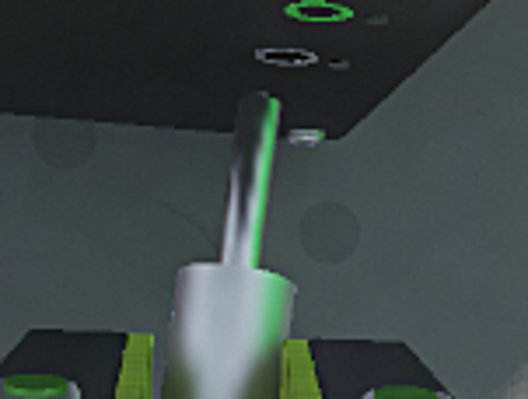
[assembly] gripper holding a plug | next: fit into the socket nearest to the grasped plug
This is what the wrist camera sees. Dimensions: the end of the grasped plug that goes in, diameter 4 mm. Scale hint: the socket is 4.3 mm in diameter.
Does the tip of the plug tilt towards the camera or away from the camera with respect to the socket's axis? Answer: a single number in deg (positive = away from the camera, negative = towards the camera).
7
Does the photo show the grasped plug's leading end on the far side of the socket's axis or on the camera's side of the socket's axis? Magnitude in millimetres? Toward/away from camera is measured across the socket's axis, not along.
far side, 2.2 mm
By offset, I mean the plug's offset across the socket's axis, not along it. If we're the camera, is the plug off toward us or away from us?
away from us
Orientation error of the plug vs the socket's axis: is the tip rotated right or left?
right
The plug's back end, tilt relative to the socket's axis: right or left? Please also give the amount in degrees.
left, 4 deg
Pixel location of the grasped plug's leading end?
(261, 96)
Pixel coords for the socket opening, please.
(286, 56)
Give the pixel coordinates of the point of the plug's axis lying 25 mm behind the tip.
(226, 354)
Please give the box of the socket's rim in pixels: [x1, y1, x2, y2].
[263, 50, 309, 62]
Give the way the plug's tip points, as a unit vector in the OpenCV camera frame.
[0.13, -0.96, 0.24]
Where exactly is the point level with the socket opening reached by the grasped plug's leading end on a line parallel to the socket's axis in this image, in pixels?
(263, 60)
